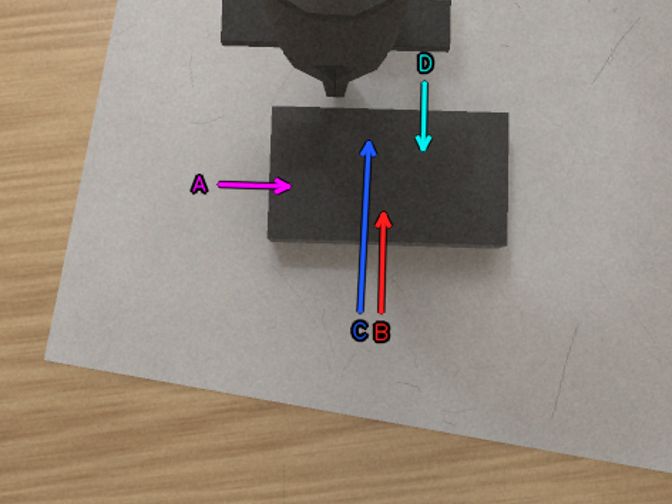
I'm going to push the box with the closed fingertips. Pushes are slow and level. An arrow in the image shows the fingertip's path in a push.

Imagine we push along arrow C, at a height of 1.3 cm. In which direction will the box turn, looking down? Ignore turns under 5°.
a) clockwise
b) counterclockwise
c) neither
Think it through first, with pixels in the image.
The push goes from (360, 311) to (368, 142).
In the image, it goes mostly up.
The center of mass is at (387, 178).
The push's line passes left of the center of mass.
Pushing up, left of the center of mass, turns it clockwise.
Answer: a
